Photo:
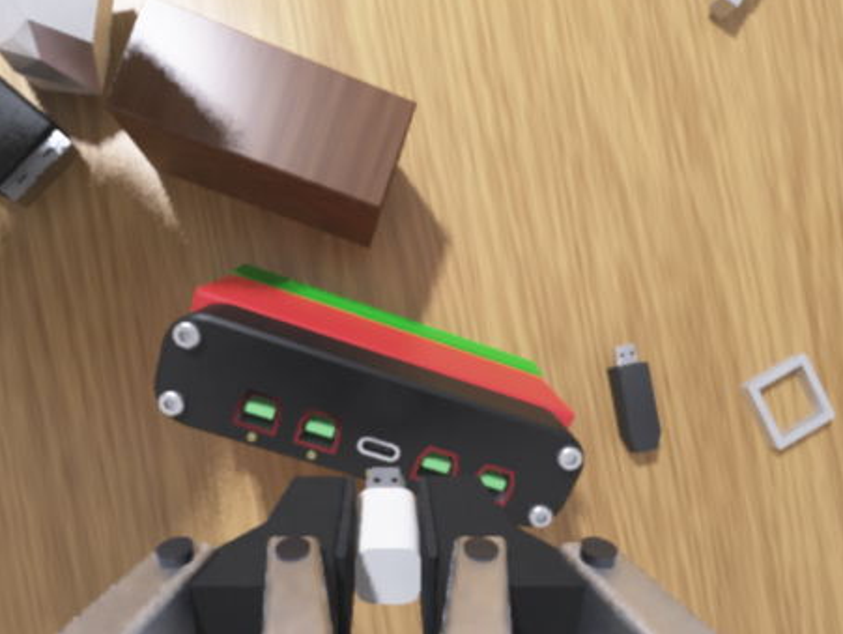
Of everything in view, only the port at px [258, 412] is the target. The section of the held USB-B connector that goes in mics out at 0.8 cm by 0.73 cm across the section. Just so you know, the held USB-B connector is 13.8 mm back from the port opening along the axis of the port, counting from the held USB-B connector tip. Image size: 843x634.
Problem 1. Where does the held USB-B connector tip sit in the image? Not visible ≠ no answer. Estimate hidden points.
(385, 482)
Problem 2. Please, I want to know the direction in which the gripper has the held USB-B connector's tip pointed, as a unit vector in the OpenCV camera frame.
[-0.02, -0.29, 0.96]
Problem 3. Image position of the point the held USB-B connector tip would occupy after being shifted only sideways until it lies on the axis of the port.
(242, 436)
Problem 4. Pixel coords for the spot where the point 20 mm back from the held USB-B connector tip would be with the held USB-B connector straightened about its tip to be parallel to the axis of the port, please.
(384, 540)
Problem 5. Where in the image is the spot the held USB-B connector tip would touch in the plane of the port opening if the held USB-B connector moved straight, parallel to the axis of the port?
(385, 453)
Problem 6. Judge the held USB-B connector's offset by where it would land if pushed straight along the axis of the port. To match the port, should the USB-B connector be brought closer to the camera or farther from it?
Closer
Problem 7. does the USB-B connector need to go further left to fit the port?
yes
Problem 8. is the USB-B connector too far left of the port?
no
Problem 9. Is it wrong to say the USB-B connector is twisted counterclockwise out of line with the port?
No
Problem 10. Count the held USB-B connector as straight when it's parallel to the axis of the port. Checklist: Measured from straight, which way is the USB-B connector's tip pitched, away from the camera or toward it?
The tip is pitched 2° away from the camera.
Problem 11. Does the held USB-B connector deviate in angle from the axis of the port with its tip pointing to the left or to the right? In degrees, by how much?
0°
